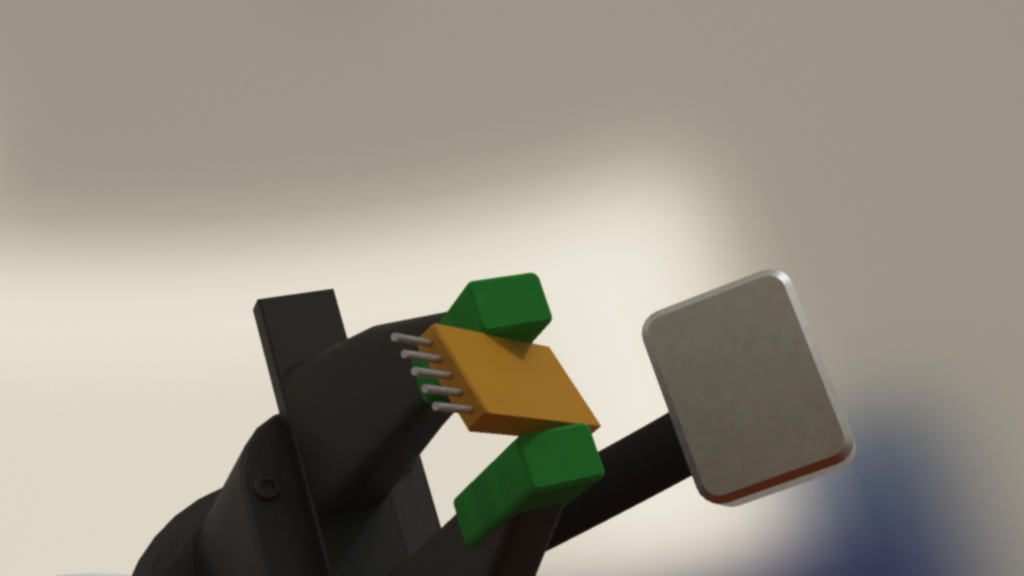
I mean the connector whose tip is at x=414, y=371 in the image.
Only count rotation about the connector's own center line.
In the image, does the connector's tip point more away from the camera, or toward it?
toward

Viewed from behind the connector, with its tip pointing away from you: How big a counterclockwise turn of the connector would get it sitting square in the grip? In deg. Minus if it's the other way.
15.3

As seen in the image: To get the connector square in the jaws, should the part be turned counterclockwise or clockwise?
clockwise
